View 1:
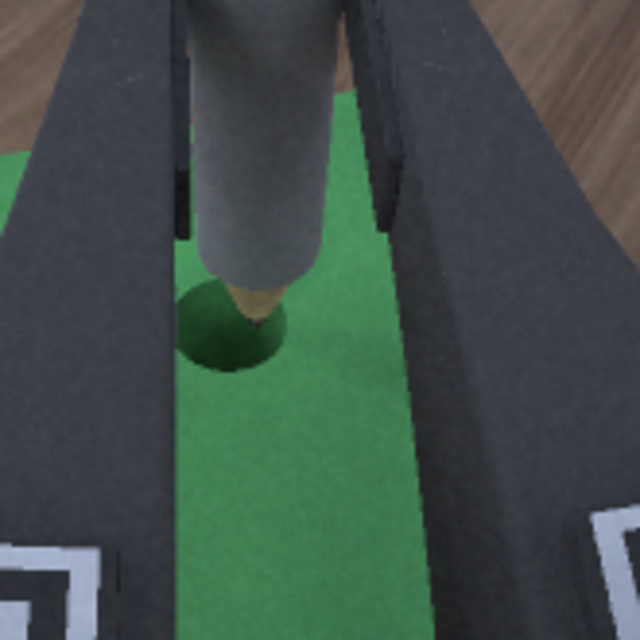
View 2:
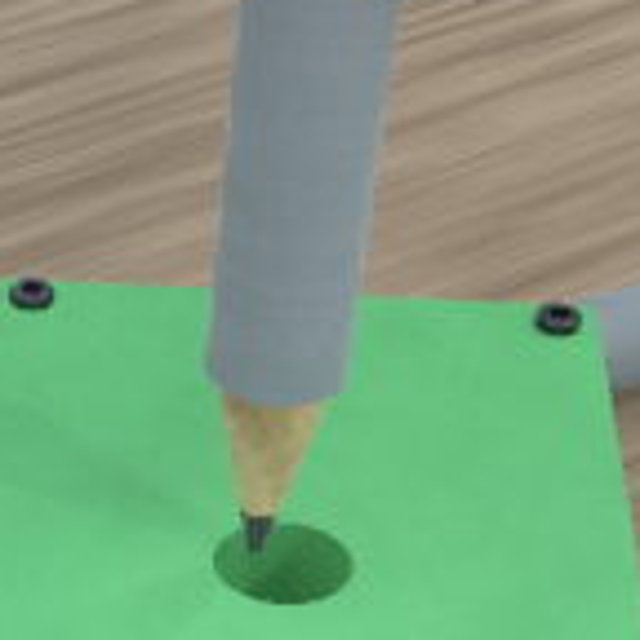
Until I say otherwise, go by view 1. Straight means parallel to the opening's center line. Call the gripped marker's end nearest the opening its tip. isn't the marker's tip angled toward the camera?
no

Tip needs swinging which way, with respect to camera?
Toward the camera.

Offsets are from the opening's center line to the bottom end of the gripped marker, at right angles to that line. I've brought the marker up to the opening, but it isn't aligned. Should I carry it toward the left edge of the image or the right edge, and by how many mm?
The left edge, 4 mm

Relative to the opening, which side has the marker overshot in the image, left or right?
Right
